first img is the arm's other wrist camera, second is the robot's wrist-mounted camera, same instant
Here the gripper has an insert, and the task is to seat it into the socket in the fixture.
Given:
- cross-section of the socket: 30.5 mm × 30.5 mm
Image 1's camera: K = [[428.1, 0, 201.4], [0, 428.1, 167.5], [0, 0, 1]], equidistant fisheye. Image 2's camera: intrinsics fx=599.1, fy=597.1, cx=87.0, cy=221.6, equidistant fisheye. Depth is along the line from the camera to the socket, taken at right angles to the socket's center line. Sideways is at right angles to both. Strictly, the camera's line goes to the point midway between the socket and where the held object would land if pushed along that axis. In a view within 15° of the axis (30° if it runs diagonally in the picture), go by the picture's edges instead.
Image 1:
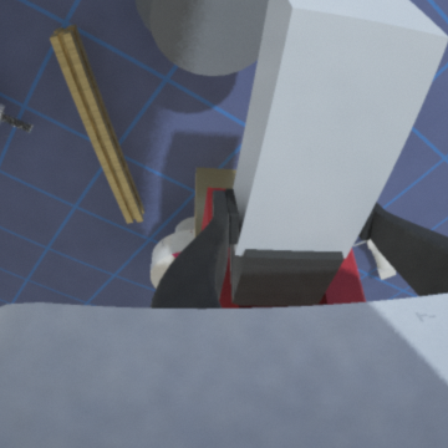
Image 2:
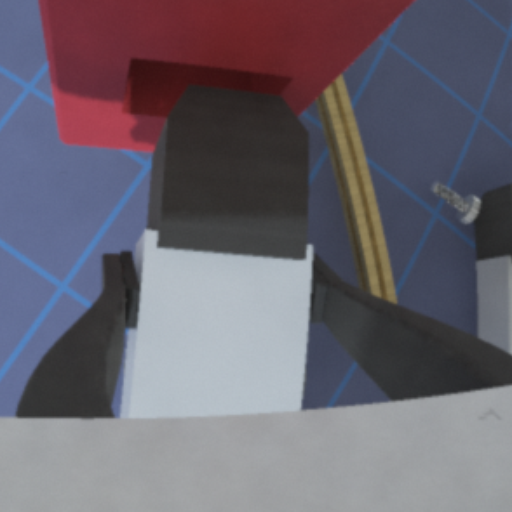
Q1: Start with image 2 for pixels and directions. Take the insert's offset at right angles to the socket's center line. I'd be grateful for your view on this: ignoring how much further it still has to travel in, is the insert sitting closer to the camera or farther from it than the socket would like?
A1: farther

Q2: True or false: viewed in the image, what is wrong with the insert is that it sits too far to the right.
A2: True

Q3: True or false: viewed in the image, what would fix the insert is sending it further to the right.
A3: False
